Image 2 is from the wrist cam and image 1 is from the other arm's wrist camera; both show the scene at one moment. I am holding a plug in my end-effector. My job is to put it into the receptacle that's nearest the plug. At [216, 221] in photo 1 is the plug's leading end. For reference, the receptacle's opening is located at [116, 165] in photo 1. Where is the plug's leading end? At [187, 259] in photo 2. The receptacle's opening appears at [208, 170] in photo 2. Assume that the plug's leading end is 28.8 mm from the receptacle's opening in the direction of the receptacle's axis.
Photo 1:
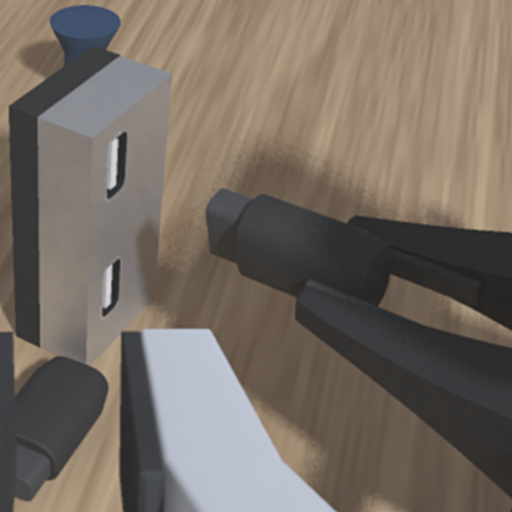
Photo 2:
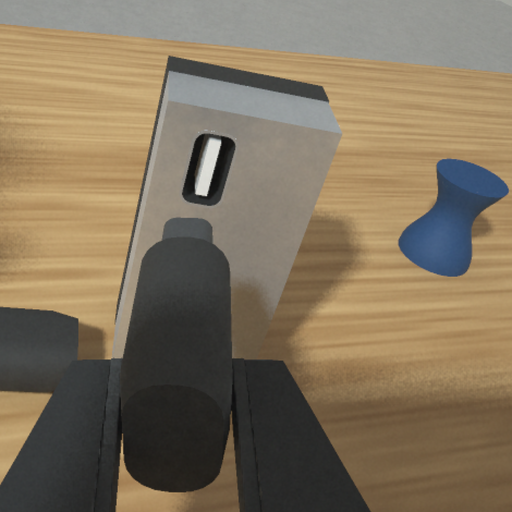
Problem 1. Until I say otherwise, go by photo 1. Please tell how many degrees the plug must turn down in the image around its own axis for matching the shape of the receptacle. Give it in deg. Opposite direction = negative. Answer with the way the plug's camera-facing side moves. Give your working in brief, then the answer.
Across its tip, its midline runs from [206, 232] to [226, 210]
Matched to the receptacle, that would run from [206, 229] to [226, 213]
So it's rolled about 12° down in the image
Final answer: -12
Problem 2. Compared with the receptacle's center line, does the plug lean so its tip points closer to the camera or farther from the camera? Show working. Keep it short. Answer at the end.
If it were straight, the plug would be seen about 70° from end-on
It's seen about 64° from end-on
Its rear end leans 70 - 64 = 6° closer to the camera, so its tip points farther from the camera
Final answer: farther
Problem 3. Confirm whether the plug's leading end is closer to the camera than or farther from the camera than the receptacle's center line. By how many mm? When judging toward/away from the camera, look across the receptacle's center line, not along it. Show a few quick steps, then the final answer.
Photo 1: tip at [216, 221], receptacle at [116, 165]
Photo 2: tip at [187, 259], receptacle at [208, 170]
Let g be the gap along the axis, d the offset away from photo 1's camera, and s the offset downward in photo 1
s ≈ 3.5 mm
In photo 1 it looks 24.8 mm out along the axis: 0.9 g + 0.43 d = 24.8
In photo 2 it looks -4.4 mm across the axis (right is positive): 0.56 d - 0.83 s = -4.4
Solving: g = 28.8 mm, d = -2.7 mm
Final answer: 2.7 mm closer
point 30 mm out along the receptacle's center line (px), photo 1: [231, 210]
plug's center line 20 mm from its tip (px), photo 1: [297, 252]
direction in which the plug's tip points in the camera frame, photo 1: [-0.77, -0.37, 0.52]
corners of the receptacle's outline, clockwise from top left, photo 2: [197, 131], [238, 138], [218, 207], [179, 200]
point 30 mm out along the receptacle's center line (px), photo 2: [215, 263]
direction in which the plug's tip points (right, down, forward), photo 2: [0.06, -0.47, 0.88]
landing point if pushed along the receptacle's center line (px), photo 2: [185, 171]
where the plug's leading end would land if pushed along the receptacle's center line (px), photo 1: [106, 177]
